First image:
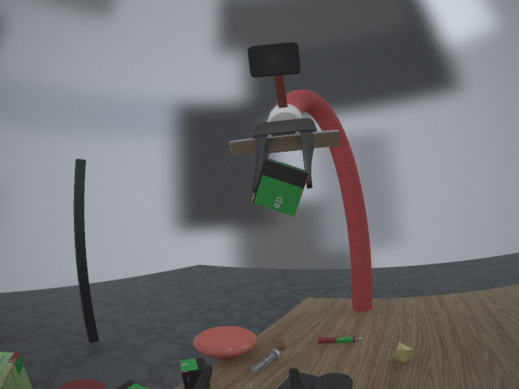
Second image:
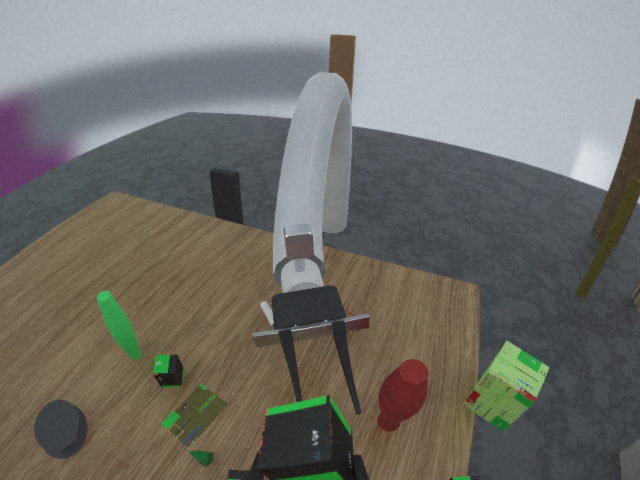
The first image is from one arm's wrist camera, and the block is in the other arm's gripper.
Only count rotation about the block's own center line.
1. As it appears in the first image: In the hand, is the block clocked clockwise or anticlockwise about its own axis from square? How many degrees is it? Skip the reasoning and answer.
clockwise, 24°
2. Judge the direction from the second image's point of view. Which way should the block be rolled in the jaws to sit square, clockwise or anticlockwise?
clockwise
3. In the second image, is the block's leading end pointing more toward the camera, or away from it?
away
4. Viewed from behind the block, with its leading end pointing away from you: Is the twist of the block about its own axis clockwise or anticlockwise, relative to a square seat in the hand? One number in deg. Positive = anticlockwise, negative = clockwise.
24
